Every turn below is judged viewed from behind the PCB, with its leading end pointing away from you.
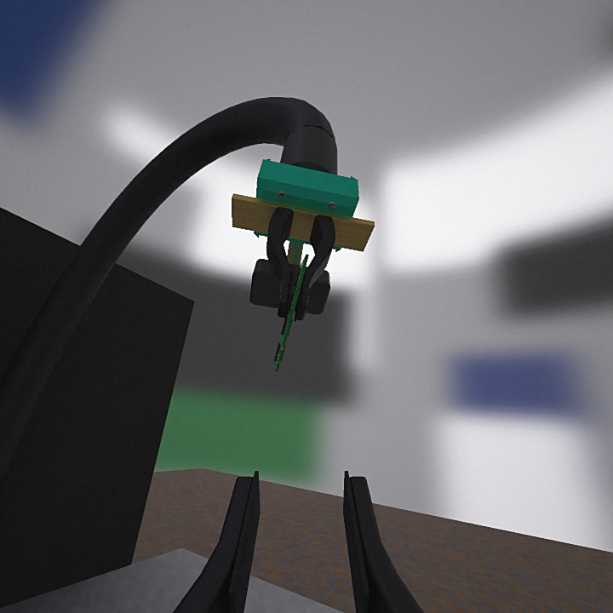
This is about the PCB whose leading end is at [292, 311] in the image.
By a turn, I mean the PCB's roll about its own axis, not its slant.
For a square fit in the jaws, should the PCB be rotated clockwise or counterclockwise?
Clockwise
